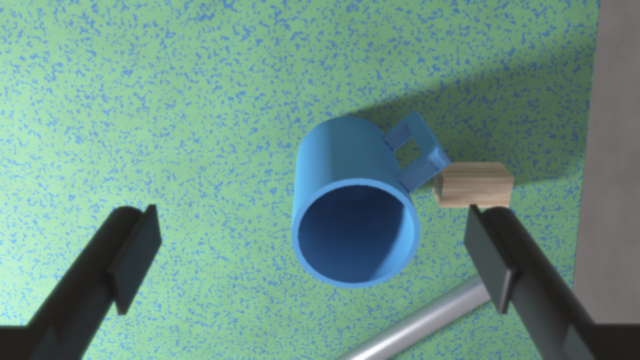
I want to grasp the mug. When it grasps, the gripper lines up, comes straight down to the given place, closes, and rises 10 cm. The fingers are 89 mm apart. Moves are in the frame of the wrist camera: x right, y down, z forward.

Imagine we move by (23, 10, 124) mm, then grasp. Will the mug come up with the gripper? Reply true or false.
true
